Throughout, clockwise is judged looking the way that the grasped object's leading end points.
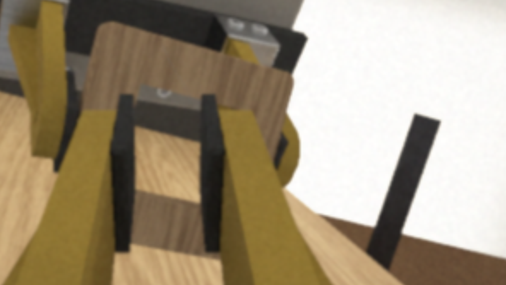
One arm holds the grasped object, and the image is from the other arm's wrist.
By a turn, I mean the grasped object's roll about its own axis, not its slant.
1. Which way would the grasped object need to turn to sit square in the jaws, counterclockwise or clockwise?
clockwise
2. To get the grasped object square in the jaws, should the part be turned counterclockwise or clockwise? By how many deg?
5 degrees clockwise
